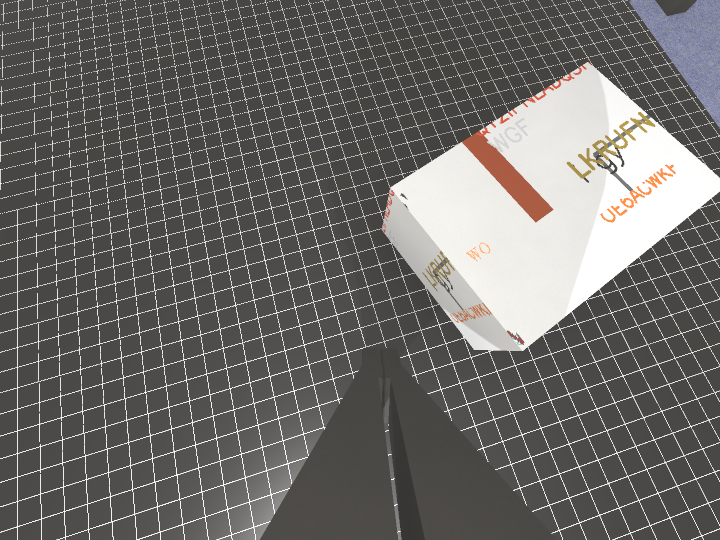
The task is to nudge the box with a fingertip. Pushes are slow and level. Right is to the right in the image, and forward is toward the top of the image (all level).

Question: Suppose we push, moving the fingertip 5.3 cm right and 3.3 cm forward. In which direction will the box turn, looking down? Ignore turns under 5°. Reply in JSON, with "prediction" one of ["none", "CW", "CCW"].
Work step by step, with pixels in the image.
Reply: The push goes from (379, 367) to (485, 296).
In the image, it goes mostly right.
The center of mass is at (529, 210). Projected to the push's height, it's at (514, 222).
The push's line passes below the center of mass.
Pushing right, below the center of mass, turns it counterclockwise.
Answer: {"prediction": "CCW"}
